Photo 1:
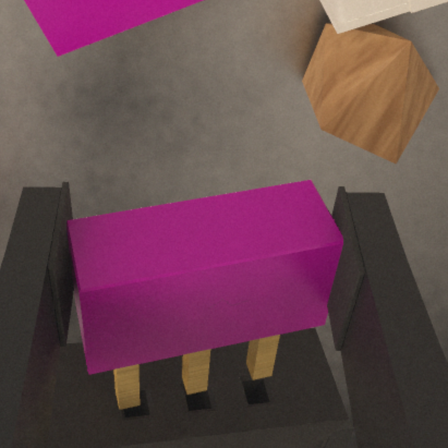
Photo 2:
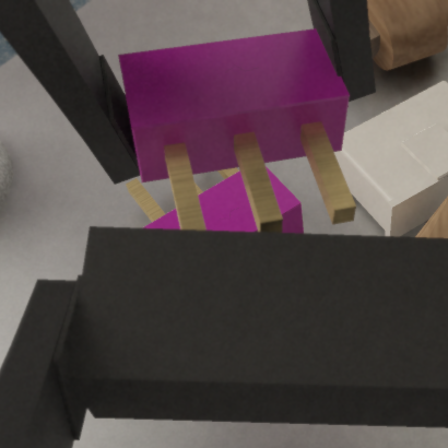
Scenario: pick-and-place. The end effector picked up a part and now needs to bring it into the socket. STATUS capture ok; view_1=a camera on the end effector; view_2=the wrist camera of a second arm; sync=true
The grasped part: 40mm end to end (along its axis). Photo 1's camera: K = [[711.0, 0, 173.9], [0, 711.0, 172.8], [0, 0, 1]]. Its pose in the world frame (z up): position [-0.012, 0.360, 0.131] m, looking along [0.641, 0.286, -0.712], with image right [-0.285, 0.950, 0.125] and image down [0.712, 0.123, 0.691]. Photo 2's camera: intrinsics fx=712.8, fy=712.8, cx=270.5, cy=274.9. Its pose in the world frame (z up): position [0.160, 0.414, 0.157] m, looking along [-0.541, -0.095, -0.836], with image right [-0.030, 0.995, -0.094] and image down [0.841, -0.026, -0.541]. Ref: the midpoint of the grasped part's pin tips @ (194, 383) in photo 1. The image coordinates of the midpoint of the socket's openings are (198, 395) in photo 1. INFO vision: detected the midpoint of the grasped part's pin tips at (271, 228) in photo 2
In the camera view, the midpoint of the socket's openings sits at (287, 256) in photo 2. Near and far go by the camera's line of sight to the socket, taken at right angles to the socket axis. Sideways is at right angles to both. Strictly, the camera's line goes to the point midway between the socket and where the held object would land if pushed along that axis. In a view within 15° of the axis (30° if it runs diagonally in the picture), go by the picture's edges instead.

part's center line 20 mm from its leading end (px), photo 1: (198, 315)
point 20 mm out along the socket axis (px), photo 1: (238, 345)
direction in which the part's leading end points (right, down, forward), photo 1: [-0.02, 0.73, 0.68]
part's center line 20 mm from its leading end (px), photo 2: (244, 141)
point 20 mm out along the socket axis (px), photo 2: (288, 150)
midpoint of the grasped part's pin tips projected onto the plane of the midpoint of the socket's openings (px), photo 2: (270, 257)
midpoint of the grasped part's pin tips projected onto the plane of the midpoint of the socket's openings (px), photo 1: (185, 395)
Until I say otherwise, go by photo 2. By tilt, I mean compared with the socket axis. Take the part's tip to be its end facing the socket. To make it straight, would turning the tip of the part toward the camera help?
No
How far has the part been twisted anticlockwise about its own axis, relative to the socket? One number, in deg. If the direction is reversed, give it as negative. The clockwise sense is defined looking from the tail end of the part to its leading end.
0.3
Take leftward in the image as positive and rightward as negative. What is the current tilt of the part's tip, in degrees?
-14.8°
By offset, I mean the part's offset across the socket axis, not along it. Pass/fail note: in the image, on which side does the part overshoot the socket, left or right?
Left
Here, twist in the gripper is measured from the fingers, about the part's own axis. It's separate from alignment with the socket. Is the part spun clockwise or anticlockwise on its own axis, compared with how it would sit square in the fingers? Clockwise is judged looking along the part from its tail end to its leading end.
anticlockwise
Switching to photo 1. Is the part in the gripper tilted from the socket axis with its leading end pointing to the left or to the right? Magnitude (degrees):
16.4° right
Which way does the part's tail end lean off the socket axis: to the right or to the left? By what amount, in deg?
16.4° left
